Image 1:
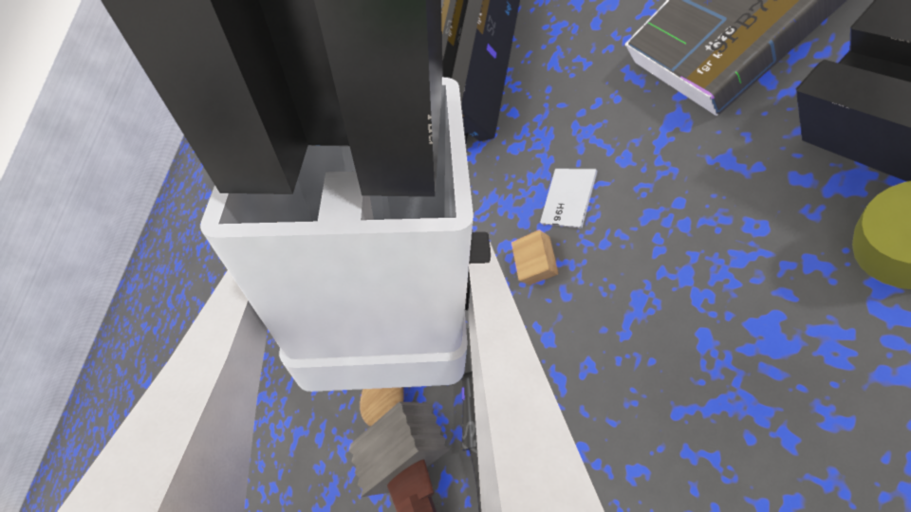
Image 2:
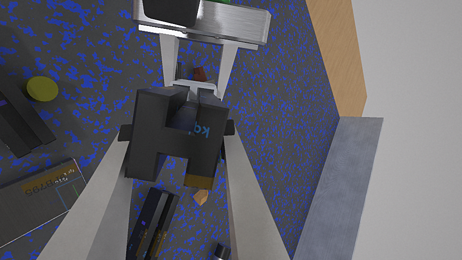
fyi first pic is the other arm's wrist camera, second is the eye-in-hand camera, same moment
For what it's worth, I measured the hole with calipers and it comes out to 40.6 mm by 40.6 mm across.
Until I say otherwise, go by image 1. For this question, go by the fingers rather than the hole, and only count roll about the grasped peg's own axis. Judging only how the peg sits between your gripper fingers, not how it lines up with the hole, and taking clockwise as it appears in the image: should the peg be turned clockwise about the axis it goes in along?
No

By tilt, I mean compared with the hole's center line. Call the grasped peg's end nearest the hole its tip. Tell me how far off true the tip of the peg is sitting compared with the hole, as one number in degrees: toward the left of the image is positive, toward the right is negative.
-2°

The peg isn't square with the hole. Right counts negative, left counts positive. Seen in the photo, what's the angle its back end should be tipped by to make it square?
-2°

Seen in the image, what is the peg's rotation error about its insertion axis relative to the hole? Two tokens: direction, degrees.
clockwise 4
